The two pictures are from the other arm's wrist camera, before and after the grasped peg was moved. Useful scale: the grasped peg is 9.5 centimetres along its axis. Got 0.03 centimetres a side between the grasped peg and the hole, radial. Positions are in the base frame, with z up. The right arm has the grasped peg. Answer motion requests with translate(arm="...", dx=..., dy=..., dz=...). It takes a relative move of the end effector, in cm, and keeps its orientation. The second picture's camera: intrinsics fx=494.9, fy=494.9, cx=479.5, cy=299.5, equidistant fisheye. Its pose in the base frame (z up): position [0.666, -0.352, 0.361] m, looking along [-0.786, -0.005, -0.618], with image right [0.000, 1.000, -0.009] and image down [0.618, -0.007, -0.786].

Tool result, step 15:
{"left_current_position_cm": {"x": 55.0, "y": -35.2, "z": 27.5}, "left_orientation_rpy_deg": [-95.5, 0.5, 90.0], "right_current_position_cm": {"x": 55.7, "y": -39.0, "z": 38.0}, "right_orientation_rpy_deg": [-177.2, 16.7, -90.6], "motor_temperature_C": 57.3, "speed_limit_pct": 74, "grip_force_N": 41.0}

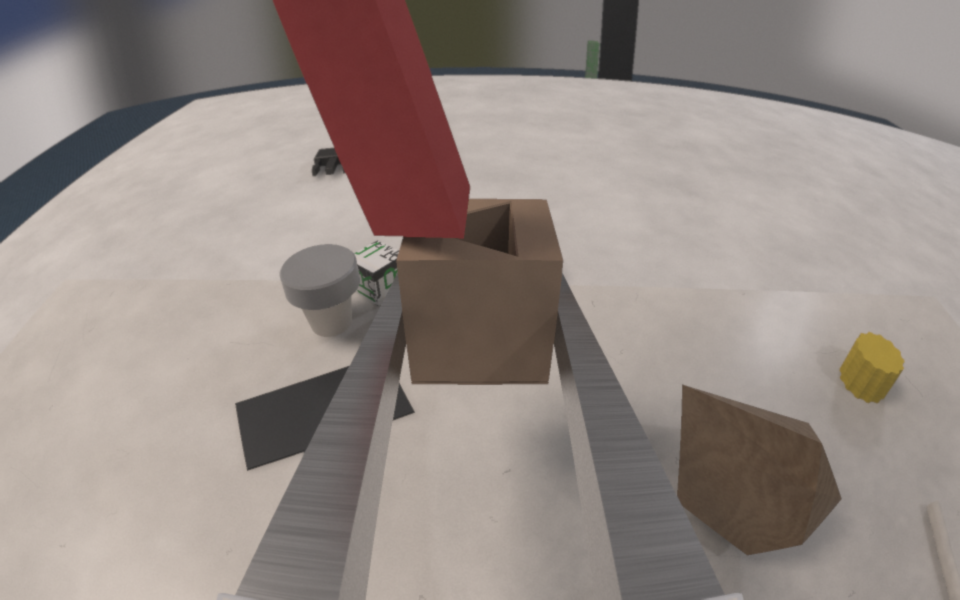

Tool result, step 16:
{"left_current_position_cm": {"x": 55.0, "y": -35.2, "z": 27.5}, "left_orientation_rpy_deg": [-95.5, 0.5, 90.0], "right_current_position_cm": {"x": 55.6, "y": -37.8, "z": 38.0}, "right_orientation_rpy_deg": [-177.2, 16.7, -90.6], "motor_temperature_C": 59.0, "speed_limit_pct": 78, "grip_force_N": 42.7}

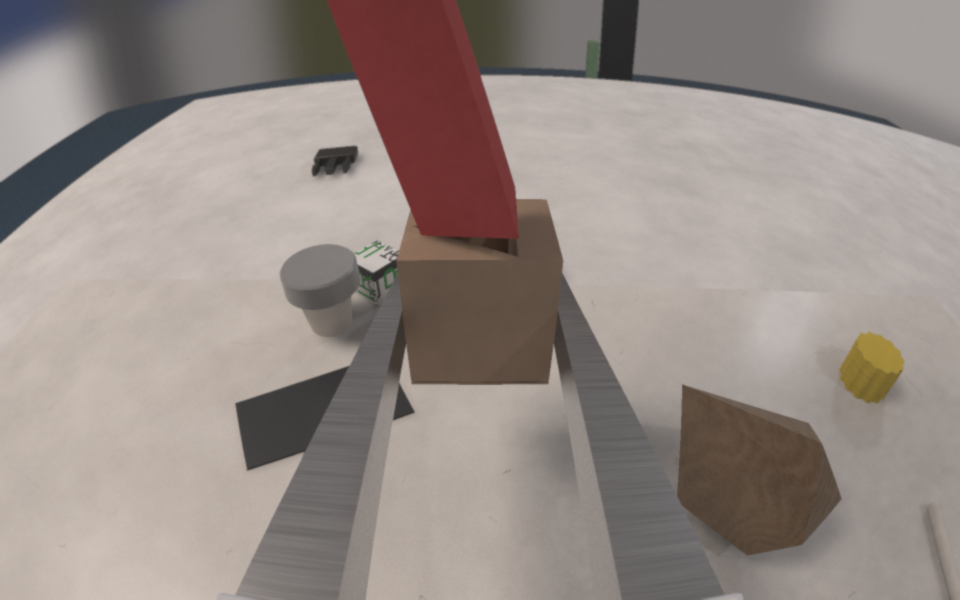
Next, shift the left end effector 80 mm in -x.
translate(arm="left", dx=-8.0, dy=0.0, dz=0.0)

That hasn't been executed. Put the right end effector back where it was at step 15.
translate(arm="right", dx=0.1, dy=-1.2, dz=0.0)
